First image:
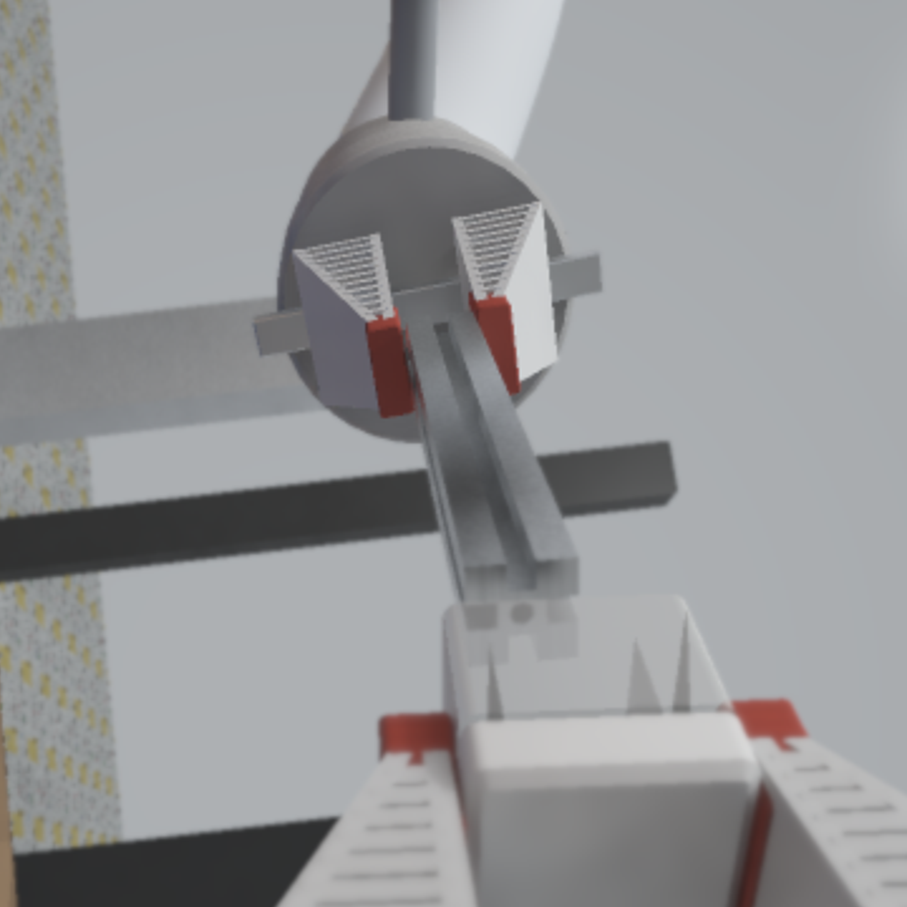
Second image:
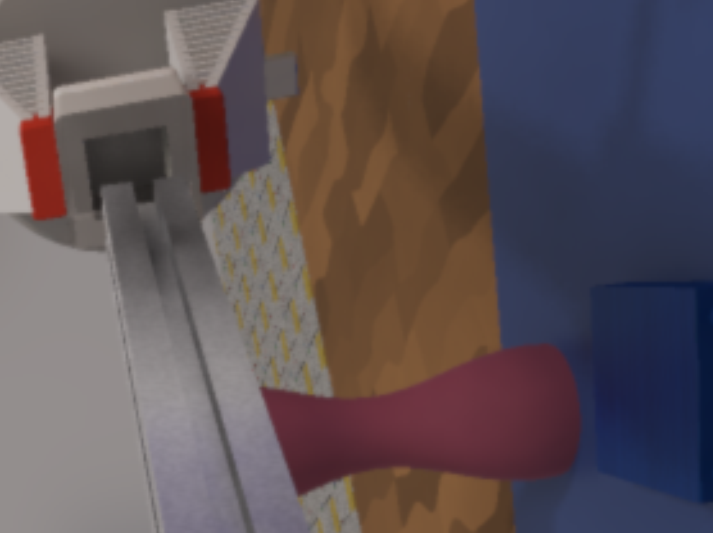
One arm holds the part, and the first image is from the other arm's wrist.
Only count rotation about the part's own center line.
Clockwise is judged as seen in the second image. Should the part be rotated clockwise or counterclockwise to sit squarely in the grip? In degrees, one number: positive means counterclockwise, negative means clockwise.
-5
